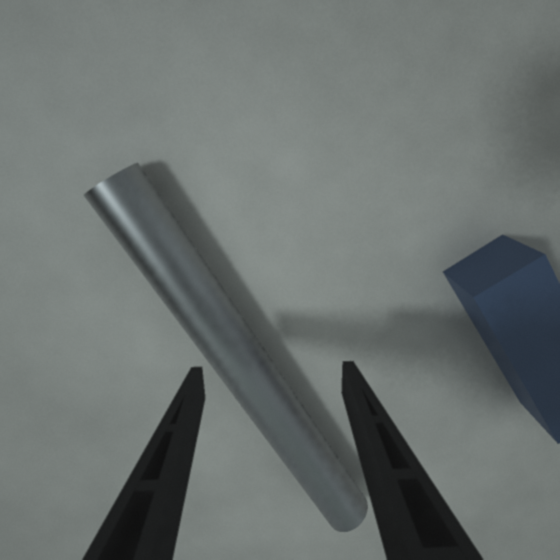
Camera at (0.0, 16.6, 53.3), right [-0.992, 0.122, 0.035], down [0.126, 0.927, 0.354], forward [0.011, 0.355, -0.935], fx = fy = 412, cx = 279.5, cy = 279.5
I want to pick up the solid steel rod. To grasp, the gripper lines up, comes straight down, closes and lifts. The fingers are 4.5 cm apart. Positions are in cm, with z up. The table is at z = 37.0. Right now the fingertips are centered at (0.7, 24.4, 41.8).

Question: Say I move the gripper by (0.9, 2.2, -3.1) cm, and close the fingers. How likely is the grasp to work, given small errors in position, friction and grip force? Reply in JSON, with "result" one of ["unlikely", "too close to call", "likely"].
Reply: {"result": "unlikely"}

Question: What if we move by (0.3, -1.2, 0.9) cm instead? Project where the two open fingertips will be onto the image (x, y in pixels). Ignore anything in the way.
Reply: (182, 367) and (334, 361)

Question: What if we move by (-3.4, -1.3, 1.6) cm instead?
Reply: (307, 361) and (467, 355)

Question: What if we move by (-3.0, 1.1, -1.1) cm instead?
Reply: (295, 380) and (419, 375)

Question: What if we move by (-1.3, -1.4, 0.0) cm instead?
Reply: (236, 340) and (379, 334)

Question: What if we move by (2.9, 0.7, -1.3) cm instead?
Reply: (132, 388) and (257, 383)

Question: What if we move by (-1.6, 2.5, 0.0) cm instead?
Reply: (263, 437) and (391, 431)
